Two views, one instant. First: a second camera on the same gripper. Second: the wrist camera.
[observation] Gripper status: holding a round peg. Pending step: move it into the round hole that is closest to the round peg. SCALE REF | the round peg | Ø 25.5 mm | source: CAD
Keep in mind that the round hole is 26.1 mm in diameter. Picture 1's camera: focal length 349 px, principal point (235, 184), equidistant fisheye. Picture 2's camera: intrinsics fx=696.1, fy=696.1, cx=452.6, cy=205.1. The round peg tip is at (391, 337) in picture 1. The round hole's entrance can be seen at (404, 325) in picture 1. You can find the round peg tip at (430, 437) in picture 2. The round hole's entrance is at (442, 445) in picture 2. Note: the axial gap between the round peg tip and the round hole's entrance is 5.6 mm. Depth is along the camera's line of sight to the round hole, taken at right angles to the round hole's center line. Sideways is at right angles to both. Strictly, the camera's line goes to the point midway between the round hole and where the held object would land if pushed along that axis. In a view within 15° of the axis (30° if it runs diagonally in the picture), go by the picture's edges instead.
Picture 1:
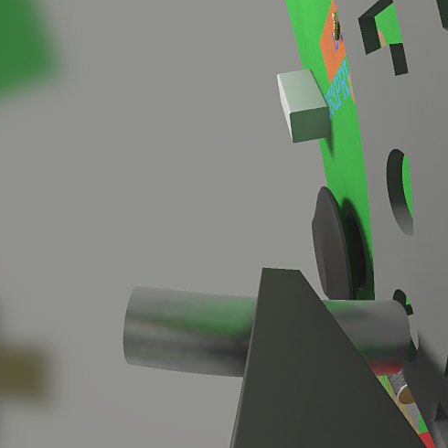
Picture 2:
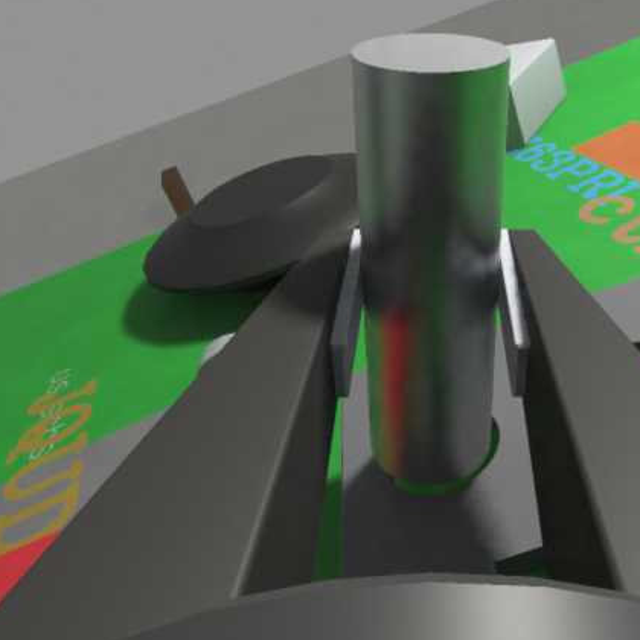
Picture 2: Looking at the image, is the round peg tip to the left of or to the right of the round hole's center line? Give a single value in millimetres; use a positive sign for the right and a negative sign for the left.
-1.7
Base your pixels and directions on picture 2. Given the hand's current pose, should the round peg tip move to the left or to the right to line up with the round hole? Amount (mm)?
1.7 mm right
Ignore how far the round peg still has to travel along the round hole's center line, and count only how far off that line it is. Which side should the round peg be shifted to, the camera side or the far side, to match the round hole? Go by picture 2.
The far side, 2.6 mm.
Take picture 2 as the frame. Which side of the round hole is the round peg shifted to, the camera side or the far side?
The camera side, 2.6 mm.
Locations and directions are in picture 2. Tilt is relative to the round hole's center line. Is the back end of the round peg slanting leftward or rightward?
It slants rightward.
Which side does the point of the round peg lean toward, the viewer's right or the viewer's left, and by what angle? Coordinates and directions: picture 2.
The viewer's left, 16°
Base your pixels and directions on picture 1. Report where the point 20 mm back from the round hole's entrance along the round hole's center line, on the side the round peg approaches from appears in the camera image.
(348, 339)
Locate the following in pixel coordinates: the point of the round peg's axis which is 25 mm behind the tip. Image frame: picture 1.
(320, 339)
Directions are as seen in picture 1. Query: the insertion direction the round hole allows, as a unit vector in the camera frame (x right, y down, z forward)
[0.98, -0.18, -0.10]
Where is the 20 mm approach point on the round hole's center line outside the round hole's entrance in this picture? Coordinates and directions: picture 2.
(415, 375)
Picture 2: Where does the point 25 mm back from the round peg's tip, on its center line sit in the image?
(430, 342)
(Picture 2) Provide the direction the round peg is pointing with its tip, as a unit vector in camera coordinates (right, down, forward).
[-0.02, 0.90, 0.44]
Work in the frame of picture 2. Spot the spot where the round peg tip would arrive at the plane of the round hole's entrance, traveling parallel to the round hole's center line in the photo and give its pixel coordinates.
(437, 456)
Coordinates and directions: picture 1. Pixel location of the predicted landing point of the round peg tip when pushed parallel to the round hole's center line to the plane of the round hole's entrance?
(406, 333)
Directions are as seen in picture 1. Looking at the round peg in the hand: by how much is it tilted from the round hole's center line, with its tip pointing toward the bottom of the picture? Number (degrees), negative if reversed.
10
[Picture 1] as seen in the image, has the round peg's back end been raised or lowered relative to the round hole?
it's been raised.
